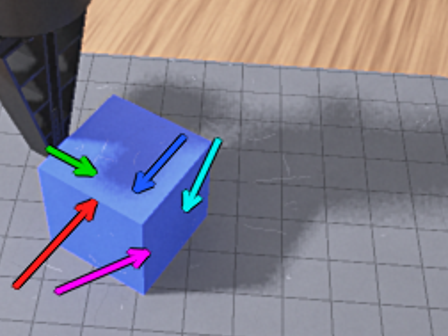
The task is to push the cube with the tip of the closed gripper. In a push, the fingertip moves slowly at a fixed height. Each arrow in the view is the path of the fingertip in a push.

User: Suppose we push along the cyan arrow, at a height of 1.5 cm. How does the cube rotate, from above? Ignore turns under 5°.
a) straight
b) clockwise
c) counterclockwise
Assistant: b
